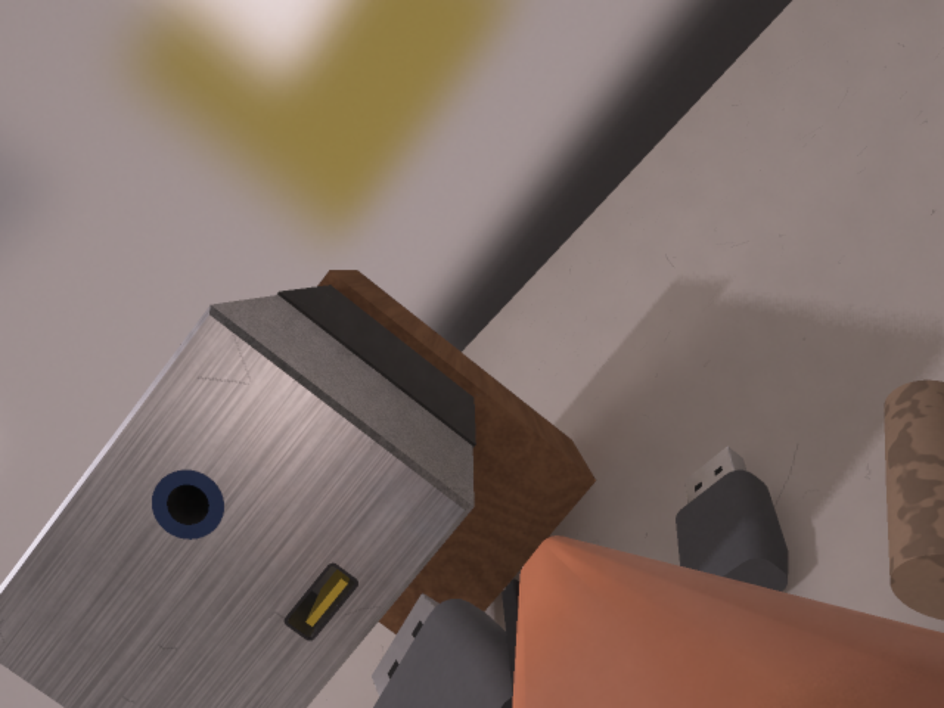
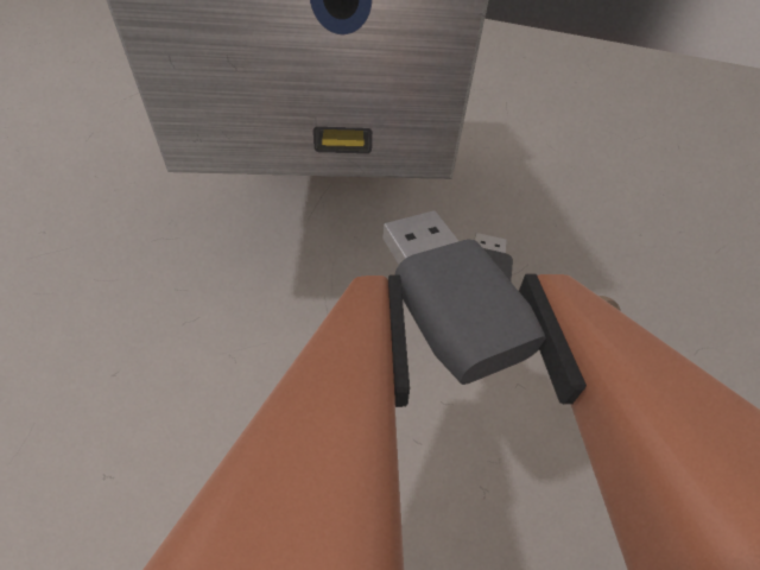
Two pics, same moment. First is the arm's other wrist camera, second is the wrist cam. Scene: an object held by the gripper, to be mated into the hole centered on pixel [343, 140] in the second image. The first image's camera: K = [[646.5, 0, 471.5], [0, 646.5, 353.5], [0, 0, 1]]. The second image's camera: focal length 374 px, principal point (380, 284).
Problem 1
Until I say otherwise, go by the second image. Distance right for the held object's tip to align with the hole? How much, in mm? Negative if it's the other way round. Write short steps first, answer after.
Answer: Tip at (408, 224), hole at (343, 140)
Gap along the axis ≈ 19.6 mm
Pushed straight in, it lands at (400, 179)
Its miss has a component of 53.5 px right
Scale that way ≈ 4.15 px/mm
Offset = 53.5 / 4.15 = 12.9 mm
Final answer: -12.9
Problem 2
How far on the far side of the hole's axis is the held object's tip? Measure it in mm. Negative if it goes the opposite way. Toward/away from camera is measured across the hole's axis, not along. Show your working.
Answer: The second image: tip at (408, 224), hole at (343, 140)
The first image: tip at (410, 642), hole at (321, 602)
Let g be the gap along the axis, d the offset away from the second image's camera, and s the offset to the right in the second image
s ≈ 12.9 mm
In the second image it looks 15.5 mm out along the axis: 0.38 g + 0.91 d - 0.17 s = 15.5
In the first image it looks 0.4 mm out along the axis: 0.51 g + 0.11 d - 0.85 s = 0.4
Solving: g = 19.9 mm, d = 11.1 mm
Final answer: 11.1
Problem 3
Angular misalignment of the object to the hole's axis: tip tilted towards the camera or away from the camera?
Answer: Towards
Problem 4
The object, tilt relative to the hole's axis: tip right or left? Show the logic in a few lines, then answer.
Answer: Tip at (408, 224)
30 mm back along its center line: (486, 336)
If it were straight, that would be at (429, 334)
The difference has a component of 62.0 px right
At about 6.22 px/mm, that's 62.0 / 6.22 = 10.0 mm
Its rear end leans asin(10.0 / 30) = 19° that way, so its tip points left
Final answer: Left
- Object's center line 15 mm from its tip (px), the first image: (439, 689)
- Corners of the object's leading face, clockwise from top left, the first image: (421, 592), (448, 609), (398, 693), (370, 676)
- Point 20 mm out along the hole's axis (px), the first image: (286, 680)
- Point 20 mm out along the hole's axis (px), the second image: (341, 182)
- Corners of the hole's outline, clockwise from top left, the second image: (315, 128), (370, 130), (369, 151), (316, 149)
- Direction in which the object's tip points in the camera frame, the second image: [-0.39, -0.72, 0.57]
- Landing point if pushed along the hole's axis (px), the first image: (421, 572)
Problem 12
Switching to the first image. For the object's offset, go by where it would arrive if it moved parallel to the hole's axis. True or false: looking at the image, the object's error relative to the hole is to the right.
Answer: True
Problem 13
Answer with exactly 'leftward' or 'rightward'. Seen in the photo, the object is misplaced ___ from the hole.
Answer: rightward
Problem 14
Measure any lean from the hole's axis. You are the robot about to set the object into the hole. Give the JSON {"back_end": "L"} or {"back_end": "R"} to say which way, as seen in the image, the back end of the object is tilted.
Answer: {"back_end": "R"}
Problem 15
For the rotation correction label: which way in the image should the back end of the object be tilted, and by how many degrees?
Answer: Left, 13°
